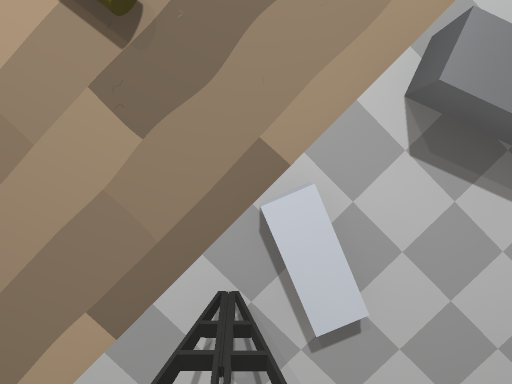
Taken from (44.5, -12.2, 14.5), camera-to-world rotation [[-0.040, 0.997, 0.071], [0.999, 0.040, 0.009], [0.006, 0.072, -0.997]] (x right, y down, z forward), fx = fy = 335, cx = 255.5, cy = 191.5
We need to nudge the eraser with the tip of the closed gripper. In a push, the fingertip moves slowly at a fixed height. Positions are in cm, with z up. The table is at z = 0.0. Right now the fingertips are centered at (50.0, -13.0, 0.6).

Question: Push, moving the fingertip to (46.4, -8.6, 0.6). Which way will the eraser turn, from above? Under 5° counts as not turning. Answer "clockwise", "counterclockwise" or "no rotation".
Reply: clockwise

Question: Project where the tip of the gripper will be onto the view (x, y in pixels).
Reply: (336, 216)

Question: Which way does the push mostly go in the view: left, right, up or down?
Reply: right
